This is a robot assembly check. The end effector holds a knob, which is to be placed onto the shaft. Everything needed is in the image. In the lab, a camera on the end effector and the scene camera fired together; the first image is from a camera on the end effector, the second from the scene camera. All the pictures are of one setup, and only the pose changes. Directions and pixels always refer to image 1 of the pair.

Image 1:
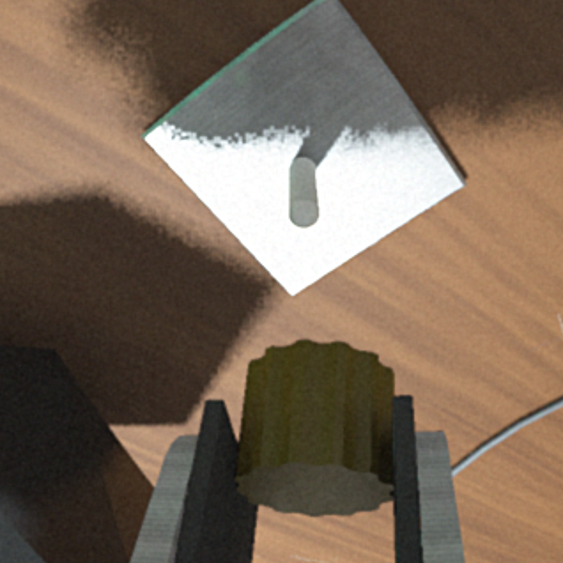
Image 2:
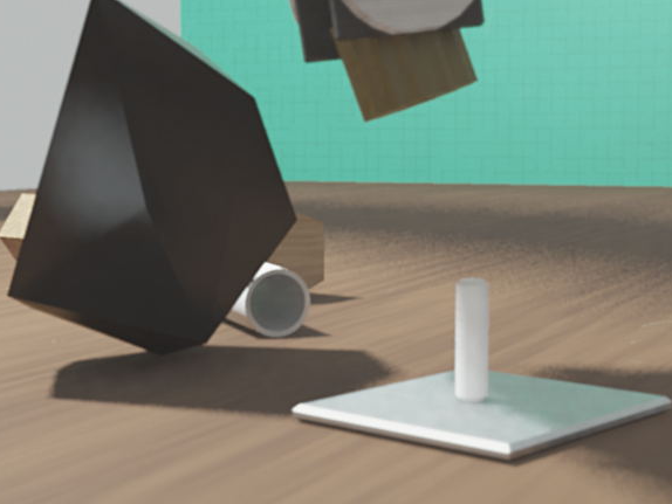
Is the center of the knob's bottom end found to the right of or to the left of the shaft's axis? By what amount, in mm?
Right, 0.9 mm
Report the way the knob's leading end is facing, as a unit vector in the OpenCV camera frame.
[0.03, -0.84, 0.54]

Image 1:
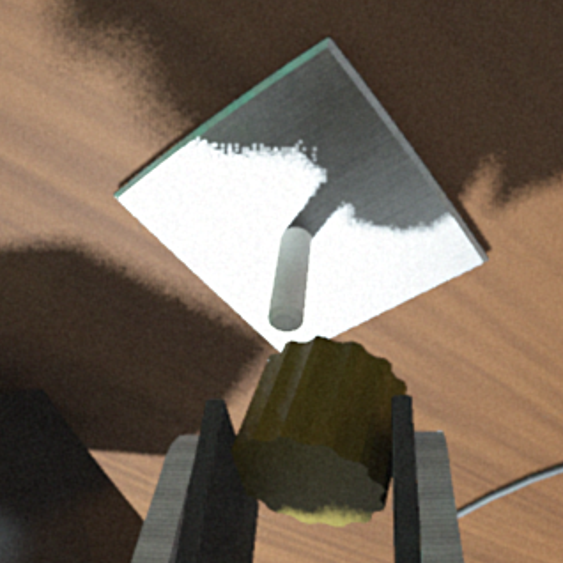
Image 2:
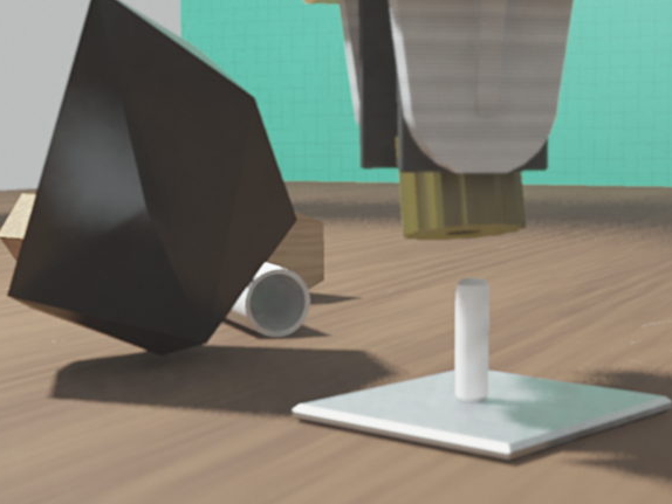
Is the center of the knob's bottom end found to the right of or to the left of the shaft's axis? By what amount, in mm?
Right, 7.4 mm
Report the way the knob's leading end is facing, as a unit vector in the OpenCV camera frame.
[0.22, -0.71, 0.67]

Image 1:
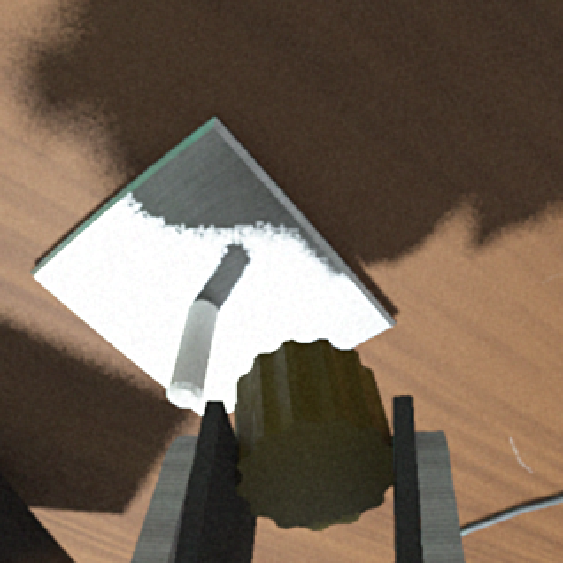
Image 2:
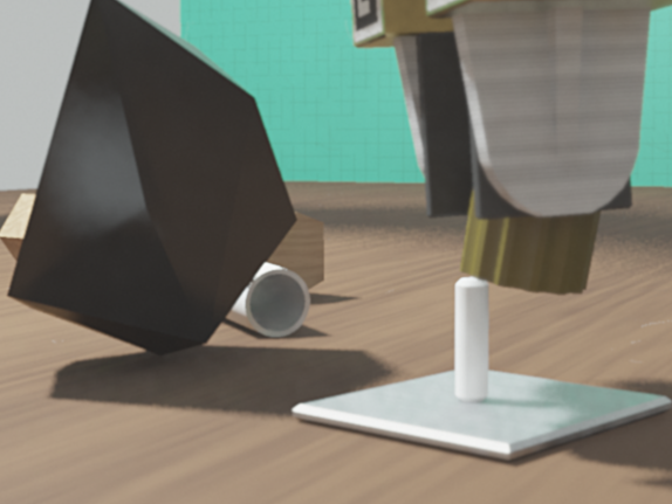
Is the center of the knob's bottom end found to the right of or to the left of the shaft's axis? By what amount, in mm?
Right, 16.4 mm
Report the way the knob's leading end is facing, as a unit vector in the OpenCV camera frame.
[-0.15, -0.56, 0.81]

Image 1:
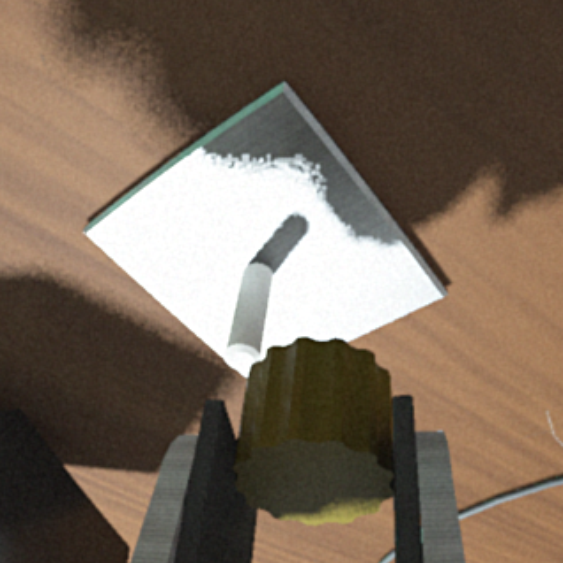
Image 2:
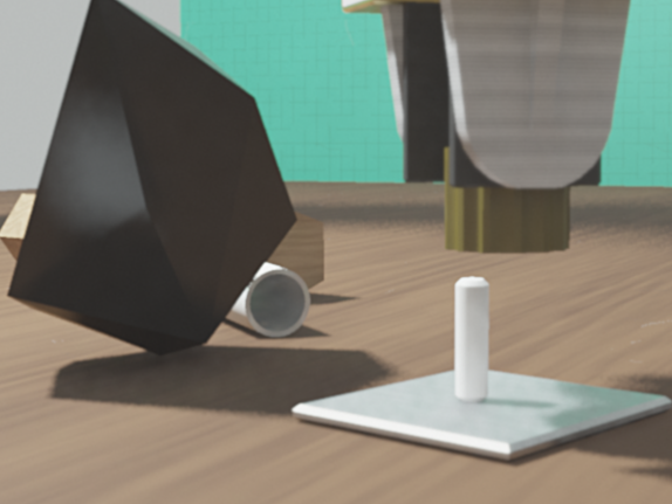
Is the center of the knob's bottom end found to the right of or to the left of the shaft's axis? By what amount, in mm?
Right, 10.8 mm
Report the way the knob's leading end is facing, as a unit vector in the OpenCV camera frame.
[0.02, -0.71, 0.70]

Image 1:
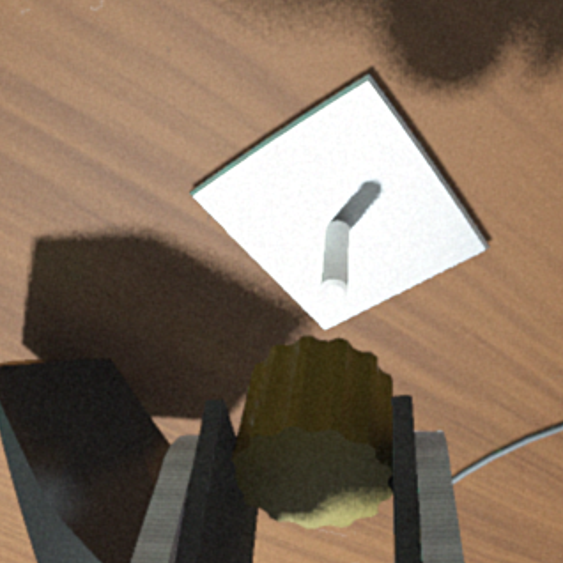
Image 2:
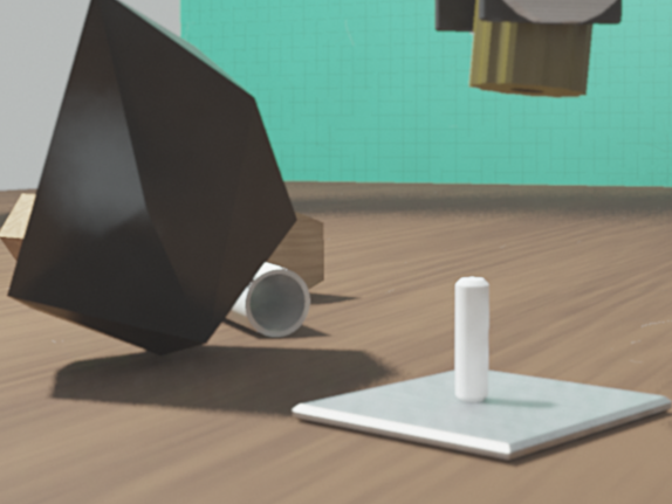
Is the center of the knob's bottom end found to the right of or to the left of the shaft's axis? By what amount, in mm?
Left, 1.0 mm
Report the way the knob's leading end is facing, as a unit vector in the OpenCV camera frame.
[0.05, -0.63, 0.77]
